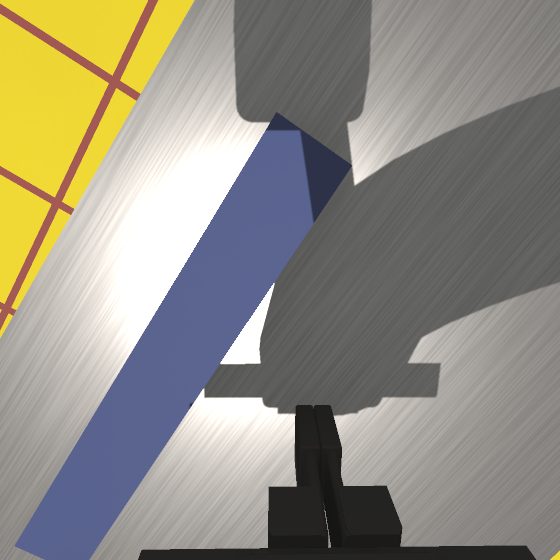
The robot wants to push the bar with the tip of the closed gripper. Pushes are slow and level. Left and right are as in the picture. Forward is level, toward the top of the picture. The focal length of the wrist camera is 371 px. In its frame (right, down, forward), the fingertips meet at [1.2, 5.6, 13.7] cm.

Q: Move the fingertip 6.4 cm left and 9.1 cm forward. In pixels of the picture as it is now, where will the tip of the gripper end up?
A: [112, 177]

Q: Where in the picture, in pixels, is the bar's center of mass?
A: [170, 364]

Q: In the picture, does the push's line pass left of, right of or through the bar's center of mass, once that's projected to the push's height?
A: Right of it

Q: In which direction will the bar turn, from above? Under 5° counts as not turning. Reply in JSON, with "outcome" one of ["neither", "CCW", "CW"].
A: {"outcome": "CCW"}
